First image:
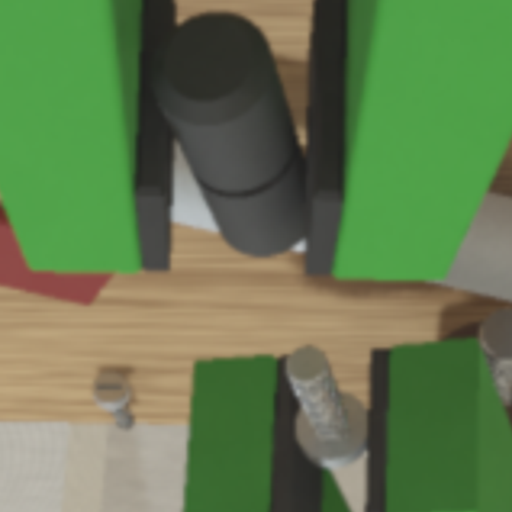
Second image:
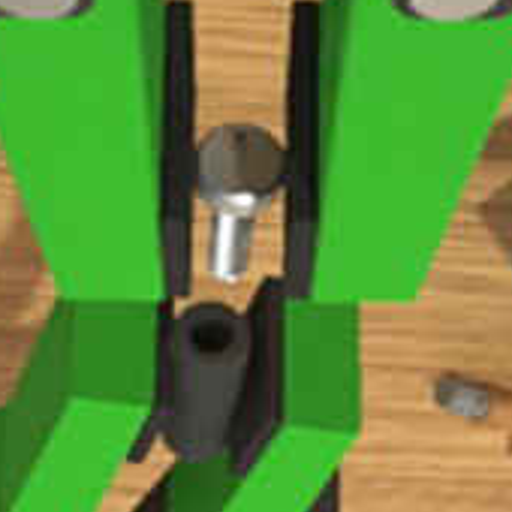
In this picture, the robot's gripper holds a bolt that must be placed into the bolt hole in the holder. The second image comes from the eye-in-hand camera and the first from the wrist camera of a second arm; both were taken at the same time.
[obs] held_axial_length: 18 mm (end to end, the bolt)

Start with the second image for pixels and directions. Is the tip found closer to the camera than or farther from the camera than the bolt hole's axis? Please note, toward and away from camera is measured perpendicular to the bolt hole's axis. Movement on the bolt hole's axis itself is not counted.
closer
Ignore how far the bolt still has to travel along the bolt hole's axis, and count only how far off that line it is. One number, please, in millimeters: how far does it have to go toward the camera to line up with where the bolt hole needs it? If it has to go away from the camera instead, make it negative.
-5.4 mm
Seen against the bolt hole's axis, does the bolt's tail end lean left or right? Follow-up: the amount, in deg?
1° left
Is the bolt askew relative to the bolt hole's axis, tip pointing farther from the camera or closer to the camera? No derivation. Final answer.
farther
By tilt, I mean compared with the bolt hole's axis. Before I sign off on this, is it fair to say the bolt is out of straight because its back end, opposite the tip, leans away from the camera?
No
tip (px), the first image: (306, 363)
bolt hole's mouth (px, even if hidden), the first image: (266, 209)
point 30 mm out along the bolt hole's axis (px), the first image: (314, 335)
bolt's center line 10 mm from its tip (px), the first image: (323, 404)
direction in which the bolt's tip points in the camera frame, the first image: [-0.22, -0.27, -0.94]
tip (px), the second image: (227, 262)
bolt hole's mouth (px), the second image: (211, 333)
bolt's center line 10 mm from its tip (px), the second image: (234, 209)
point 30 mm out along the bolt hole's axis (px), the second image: (239, 169)
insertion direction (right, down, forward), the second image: [-0.05, 0.35, 0.94]
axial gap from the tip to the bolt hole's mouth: 22.9 mm
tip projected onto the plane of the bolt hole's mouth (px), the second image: (208, 377)
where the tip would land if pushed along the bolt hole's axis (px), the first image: (268, 271)
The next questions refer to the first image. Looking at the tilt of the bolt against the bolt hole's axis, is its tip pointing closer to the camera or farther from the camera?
farther
